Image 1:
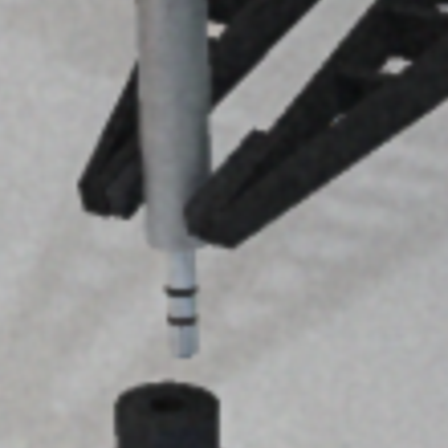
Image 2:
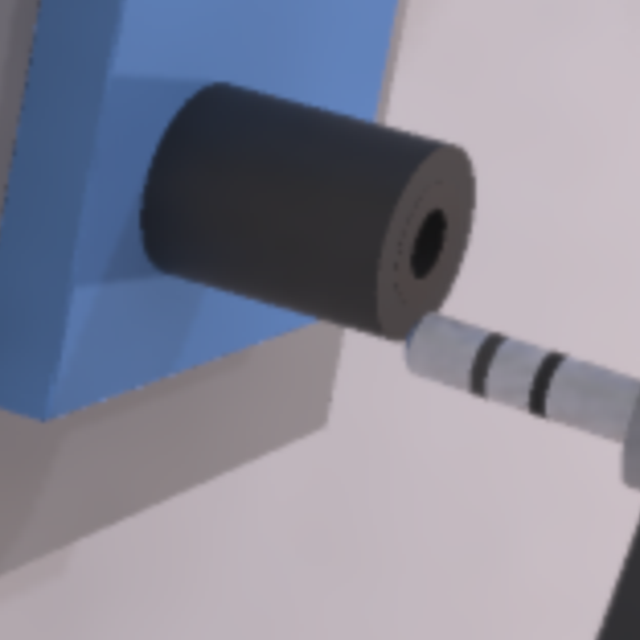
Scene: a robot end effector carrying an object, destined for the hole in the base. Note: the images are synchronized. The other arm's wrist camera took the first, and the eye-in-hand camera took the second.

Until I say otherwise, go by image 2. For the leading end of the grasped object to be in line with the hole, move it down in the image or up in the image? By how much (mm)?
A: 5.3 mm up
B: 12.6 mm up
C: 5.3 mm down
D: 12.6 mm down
A
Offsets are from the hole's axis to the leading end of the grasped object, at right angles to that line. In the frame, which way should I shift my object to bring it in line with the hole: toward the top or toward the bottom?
top
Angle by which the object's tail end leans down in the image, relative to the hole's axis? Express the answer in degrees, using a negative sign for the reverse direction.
2
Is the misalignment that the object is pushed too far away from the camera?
No
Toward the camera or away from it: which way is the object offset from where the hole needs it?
Toward
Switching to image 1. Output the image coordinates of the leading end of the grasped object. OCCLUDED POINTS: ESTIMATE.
x=183, y=354
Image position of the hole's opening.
x=167, y=404
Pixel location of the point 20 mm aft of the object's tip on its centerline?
x=177, y=188
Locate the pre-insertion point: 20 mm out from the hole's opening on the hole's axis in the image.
x=167, y=237
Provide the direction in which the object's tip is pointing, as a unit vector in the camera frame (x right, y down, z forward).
[0.08, 0.91, 0.40]
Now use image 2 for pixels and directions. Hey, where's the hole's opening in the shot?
x=427, y=243
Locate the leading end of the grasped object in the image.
x=414, y=340
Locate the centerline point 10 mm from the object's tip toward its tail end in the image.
x=582, y=395
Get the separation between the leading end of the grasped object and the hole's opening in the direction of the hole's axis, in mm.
2.9
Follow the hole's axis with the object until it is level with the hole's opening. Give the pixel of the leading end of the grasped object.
x=366, y=326
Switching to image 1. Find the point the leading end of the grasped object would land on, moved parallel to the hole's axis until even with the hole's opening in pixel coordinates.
x=183, y=377
